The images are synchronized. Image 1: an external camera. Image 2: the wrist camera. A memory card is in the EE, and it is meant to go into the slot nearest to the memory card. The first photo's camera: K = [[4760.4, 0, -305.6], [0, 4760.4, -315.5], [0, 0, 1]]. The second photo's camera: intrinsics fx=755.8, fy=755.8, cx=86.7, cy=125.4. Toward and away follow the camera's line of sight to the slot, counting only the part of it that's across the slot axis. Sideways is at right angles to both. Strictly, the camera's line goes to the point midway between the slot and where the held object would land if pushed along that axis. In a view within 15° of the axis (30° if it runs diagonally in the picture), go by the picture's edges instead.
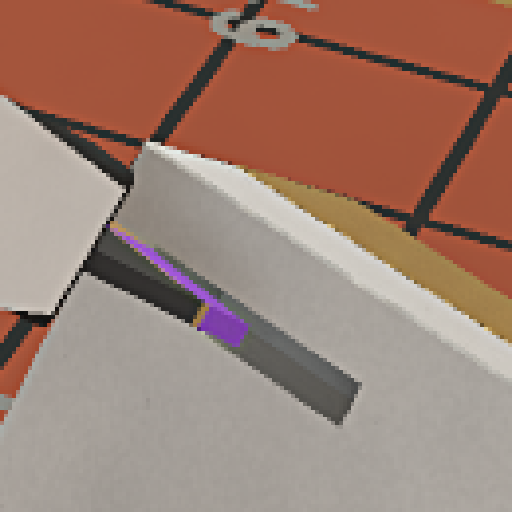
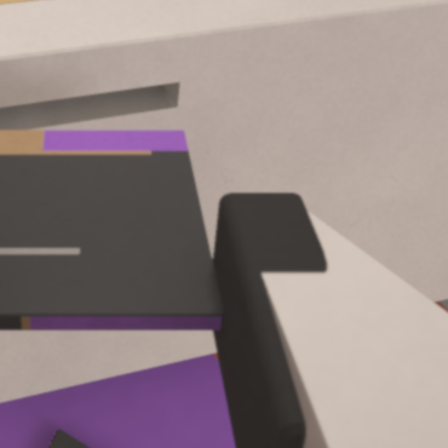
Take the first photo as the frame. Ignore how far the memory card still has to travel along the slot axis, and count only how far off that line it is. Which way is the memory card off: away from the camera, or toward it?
away
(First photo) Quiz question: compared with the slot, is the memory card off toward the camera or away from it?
Away from it
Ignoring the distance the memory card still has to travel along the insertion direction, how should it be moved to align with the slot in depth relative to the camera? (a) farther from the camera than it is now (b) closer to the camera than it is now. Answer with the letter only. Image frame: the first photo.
b
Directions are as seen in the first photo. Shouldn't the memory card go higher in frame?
No
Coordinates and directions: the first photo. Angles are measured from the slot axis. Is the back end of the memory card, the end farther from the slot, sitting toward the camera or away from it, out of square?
Away from it
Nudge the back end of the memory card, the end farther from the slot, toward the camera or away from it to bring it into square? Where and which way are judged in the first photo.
Toward the camera
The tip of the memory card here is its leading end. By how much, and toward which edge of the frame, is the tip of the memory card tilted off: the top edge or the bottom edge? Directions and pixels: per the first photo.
9.3° toward the bottom edge
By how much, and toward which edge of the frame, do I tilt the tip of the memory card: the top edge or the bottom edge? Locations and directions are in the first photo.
9.3° toward the top edge
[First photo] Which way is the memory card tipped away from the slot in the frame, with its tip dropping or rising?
dropping
